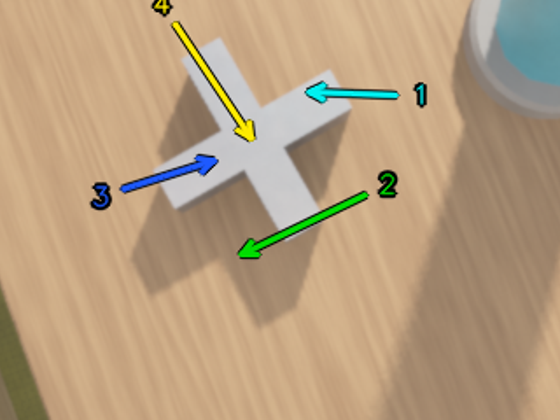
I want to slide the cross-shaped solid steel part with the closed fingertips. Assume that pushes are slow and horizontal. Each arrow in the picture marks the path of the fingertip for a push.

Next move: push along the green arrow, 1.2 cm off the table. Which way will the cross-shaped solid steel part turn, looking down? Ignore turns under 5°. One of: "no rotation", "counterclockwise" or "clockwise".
clockwise
